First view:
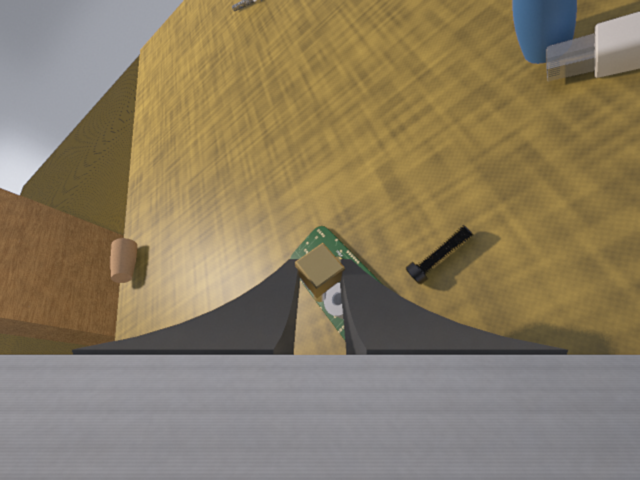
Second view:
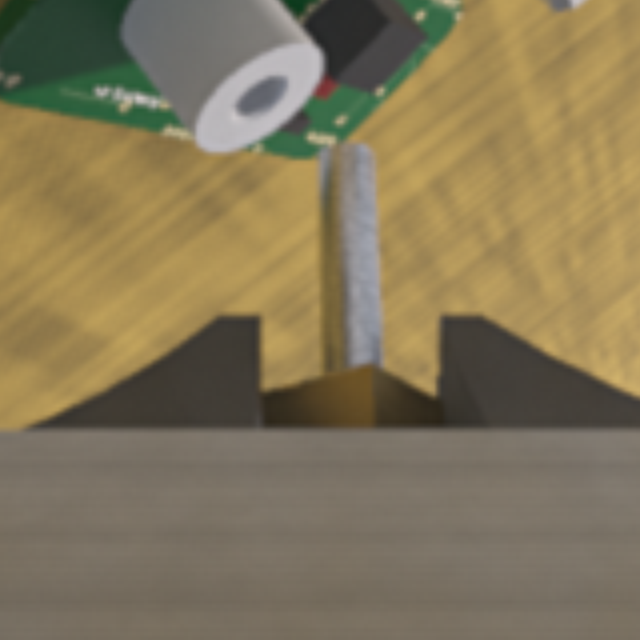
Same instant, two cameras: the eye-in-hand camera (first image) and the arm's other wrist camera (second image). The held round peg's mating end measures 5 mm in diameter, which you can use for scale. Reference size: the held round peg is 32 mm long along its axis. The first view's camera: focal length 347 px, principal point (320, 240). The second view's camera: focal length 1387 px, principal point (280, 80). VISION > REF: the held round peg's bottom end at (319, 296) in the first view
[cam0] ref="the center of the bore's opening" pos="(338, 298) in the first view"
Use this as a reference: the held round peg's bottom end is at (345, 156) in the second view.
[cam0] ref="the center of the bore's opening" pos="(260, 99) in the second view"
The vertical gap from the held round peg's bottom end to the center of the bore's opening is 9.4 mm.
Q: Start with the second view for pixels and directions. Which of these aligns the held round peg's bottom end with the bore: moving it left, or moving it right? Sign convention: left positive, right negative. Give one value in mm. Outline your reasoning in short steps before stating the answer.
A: Tip at (345, 156), bore at (260, 99)
Gap along the axis ≈ 9.4 mm
Pushed straight in, it lands at (285, 80)
Its miss has a component of 30.9 px right
Scale that way ≈ 11.18 px/mm
Offset = 30.9 / 11.18 = 2.8 mm
=> 2.8

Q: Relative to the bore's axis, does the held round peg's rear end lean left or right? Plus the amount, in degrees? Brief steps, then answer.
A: Tip at (345, 156)
20 mm back along its center line: (352, 378)
If it were straight, that would be at (490, 337)
The difference has a component of 132.8 px left
At about 12.62 px/mm, that's 132.8 / 12.62 = 10.5 mm
Its rear end leans asin(10.5 / 20) = 32° that way, so its tip points right
=> 32° left

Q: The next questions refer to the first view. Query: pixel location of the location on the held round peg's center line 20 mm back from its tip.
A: (319, 278)

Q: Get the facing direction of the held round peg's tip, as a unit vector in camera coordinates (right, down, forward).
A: [0.00, 0.45, 0.89]

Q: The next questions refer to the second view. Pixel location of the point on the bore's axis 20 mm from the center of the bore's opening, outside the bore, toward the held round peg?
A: (393, 269)

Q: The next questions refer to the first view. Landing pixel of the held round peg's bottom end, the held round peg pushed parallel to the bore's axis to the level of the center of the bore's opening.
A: (332, 301)

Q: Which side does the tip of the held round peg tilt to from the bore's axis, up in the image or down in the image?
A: Down
